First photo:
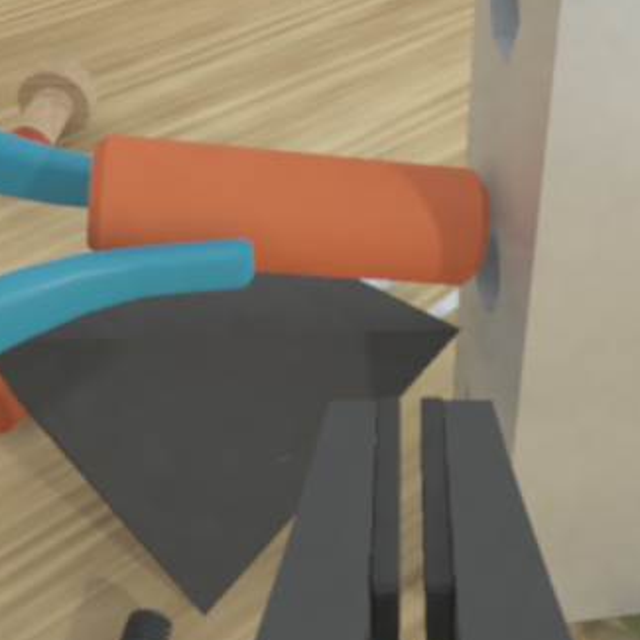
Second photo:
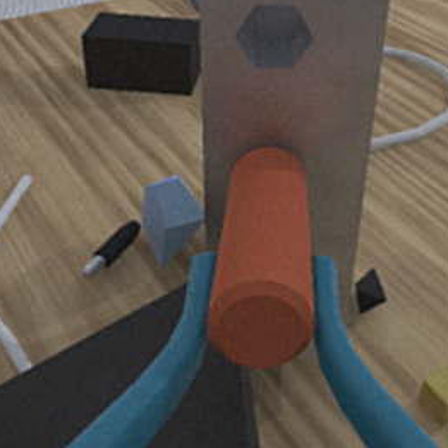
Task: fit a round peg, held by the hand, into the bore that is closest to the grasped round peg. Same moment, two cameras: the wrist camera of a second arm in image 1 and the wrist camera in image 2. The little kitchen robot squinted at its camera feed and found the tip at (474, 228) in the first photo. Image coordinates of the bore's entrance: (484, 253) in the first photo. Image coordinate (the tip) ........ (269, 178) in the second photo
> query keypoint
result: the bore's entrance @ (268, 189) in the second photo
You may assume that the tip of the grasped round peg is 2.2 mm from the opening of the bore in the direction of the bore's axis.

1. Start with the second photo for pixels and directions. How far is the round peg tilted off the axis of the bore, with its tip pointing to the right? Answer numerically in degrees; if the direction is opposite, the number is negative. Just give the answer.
0.5

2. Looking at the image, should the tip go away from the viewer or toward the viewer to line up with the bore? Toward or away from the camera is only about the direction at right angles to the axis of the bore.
Away

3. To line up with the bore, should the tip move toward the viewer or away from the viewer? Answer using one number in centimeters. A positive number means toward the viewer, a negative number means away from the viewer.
-0.58

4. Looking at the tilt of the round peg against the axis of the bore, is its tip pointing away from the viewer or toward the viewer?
Away

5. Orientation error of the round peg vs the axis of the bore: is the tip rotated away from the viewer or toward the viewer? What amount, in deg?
Away, 10.7 degrees
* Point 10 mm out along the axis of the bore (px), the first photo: (431, 257)
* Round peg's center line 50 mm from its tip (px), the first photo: (193, 204)
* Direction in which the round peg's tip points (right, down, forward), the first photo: [0.98, 0.07, 0.20]
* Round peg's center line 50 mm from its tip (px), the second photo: (263, 281)
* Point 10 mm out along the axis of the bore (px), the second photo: (267, 211)
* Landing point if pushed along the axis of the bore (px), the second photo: (269, 173)
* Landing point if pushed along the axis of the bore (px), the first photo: (486, 227)

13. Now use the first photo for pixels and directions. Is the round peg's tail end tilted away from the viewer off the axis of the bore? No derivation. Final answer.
No
